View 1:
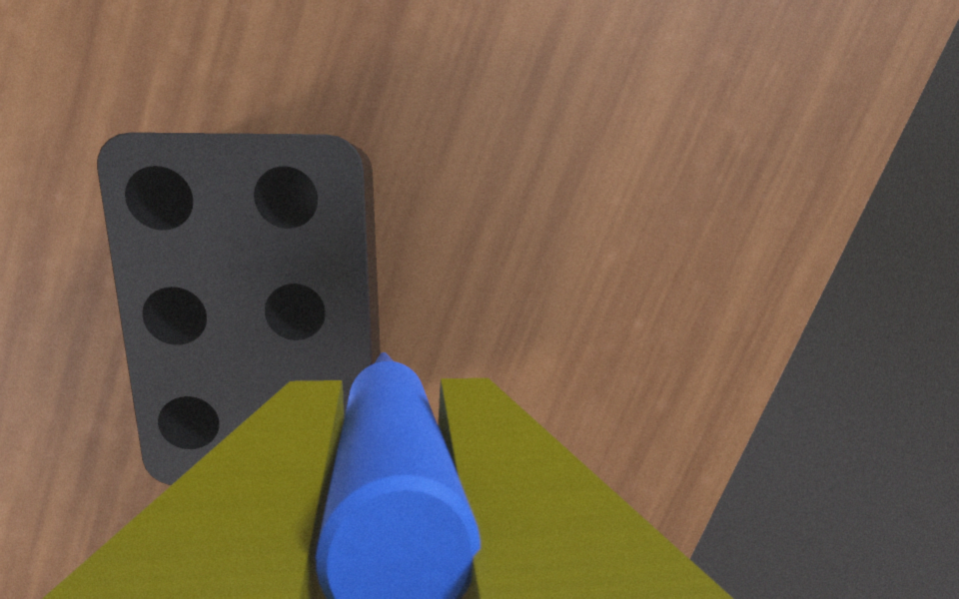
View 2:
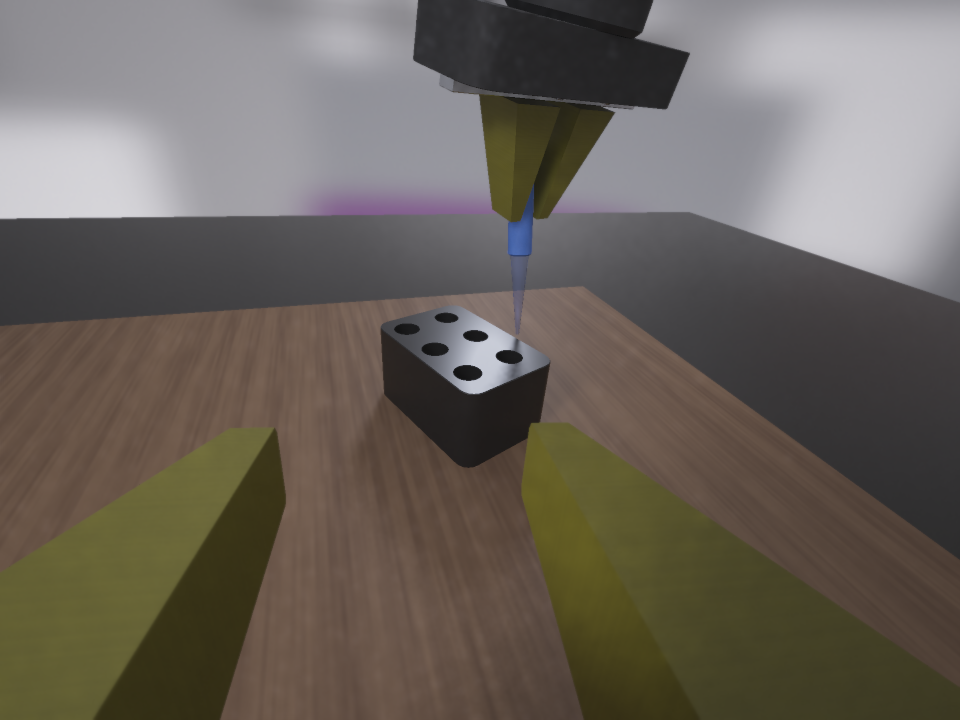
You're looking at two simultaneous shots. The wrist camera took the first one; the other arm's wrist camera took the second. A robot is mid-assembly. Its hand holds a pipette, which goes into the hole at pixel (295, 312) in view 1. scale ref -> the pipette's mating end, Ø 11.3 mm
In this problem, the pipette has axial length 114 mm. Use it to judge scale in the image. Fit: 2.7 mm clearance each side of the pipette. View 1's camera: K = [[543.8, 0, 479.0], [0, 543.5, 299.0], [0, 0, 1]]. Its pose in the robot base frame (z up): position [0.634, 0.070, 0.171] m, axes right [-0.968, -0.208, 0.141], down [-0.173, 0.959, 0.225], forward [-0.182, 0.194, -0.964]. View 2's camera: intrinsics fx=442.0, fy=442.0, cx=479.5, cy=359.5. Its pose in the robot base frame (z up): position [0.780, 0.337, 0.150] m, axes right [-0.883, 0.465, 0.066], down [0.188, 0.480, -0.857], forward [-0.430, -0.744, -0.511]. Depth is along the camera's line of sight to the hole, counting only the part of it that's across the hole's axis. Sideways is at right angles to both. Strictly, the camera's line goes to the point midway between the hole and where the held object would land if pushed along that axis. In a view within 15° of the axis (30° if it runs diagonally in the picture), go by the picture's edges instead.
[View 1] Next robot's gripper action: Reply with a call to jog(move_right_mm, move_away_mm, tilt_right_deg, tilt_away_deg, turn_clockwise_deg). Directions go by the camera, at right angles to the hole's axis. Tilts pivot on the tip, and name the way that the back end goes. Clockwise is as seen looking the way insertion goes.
jog(-27.8, -3.8, 1, 10, 0)

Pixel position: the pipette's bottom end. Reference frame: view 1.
(383, 356)

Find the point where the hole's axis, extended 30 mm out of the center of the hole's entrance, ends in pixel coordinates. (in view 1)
(271, 344)

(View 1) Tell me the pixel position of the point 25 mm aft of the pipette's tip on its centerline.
(385, 372)

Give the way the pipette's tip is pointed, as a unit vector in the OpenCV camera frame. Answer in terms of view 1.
[-0.19, -0.06, 0.98]

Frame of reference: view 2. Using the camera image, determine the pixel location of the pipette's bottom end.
(517, 333)

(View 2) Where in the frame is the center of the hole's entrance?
(475, 335)

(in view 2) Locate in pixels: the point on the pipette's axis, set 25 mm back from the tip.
(518, 296)

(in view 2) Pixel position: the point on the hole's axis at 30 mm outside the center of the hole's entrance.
(478, 292)

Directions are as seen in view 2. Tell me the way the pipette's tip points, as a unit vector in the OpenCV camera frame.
[0.00, 0.93, 0.37]

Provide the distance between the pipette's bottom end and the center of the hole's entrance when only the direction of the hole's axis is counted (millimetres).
0.8

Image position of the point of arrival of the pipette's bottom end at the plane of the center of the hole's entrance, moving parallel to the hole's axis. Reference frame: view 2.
(517, 334)

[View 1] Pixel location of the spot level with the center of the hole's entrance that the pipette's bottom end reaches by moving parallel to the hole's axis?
(383, 355)

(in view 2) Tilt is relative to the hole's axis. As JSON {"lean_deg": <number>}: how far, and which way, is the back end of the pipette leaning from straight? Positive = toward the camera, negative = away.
{"lean_deg": -8.8}

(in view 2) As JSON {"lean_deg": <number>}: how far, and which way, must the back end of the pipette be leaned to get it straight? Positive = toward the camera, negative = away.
{"lean_deg": 8.8}
